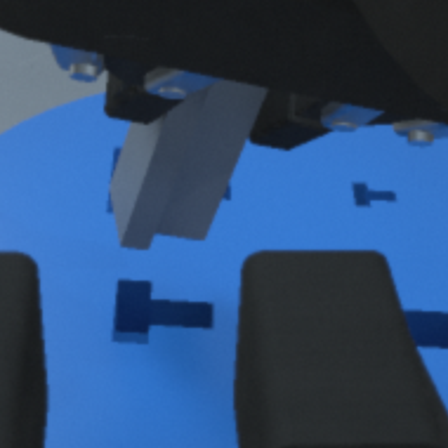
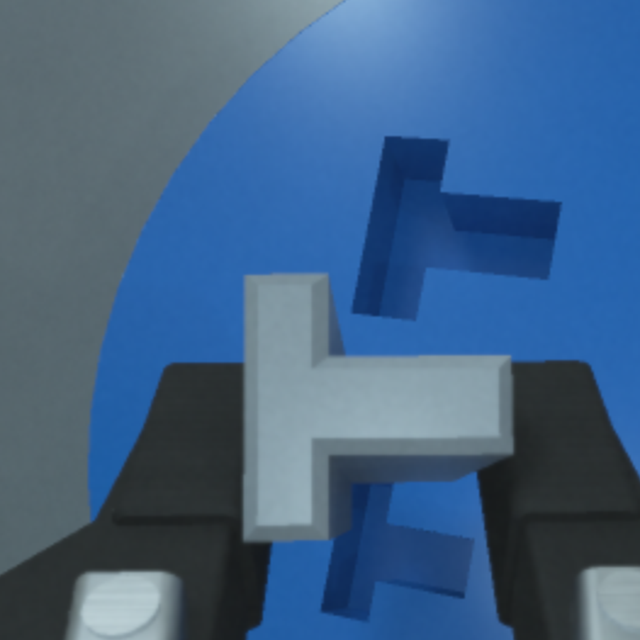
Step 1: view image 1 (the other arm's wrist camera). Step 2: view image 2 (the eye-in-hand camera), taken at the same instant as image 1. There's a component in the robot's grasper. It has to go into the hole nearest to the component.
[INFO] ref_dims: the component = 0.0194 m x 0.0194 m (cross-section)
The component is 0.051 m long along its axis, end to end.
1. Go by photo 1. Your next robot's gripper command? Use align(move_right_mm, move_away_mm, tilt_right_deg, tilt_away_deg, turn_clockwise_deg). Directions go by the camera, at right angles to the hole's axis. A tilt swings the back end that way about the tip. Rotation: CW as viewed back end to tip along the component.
align(2.6, -12.9, -14, 1, 11)
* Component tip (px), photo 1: [157, 227]
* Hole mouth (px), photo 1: [164, 312]
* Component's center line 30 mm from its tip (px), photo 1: [202, 106]
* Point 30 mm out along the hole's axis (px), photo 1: [172, 191]
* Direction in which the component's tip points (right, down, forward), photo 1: [-0.30, 0.69, 0.66]
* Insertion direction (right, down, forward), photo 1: [-0.05, 0.73, 0.68]
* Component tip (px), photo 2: [379, 456]
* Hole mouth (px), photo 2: [400, 555]
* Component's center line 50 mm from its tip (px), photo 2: [378, 405]
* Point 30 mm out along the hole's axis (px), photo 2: [341, 553]
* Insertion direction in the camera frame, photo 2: [0.22, 0.13, 0.97]
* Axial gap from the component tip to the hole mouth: 12.4 mm
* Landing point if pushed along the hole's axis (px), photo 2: [399, 466]
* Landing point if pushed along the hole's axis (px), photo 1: [154, 274]
